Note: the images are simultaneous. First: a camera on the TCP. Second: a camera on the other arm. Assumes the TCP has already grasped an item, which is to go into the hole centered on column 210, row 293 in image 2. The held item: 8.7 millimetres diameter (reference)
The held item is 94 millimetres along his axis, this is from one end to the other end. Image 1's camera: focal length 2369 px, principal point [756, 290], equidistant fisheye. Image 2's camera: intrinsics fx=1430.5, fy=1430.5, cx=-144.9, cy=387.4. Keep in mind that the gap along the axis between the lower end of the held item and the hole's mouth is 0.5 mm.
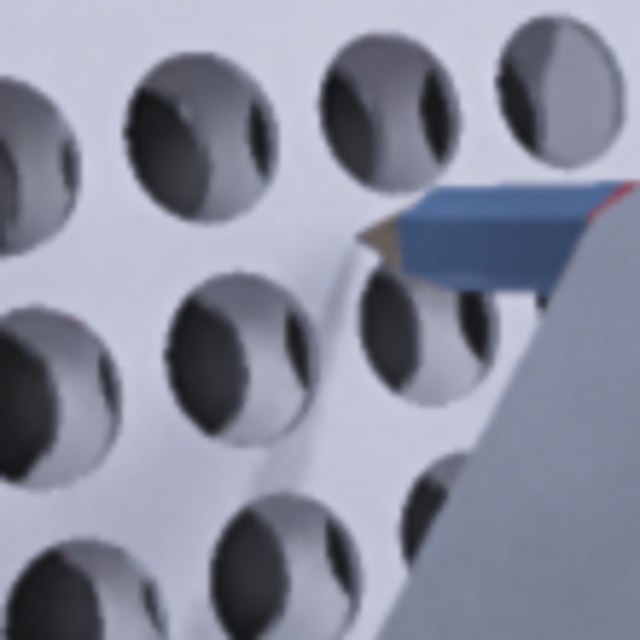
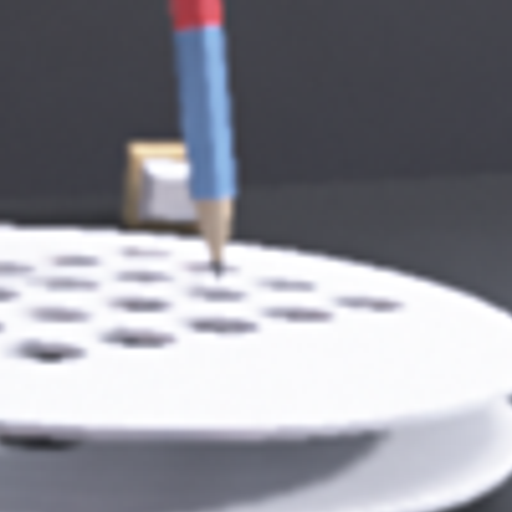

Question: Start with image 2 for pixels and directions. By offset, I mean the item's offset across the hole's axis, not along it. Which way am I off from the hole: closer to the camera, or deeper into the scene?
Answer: Deeper into the scene.
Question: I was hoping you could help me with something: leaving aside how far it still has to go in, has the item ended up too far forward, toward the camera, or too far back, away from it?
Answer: back
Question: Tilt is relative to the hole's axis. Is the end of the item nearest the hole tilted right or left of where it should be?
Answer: right
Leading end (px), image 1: [359, 237]
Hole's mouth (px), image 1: [430, 323]
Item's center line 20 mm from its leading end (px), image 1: [458, 238]
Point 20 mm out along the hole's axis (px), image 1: [554, 300]
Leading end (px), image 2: [218, 281]
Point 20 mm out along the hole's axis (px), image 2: [219, 186]
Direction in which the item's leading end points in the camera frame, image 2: [0.14, 0.96, 0.23]
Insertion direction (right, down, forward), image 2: [-0.02, 0.96, 0.26]
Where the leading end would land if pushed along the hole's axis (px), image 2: [218, 283]
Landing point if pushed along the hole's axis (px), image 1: [356, 238]
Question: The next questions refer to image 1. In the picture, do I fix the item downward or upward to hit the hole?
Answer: Fix it downward in the picture.
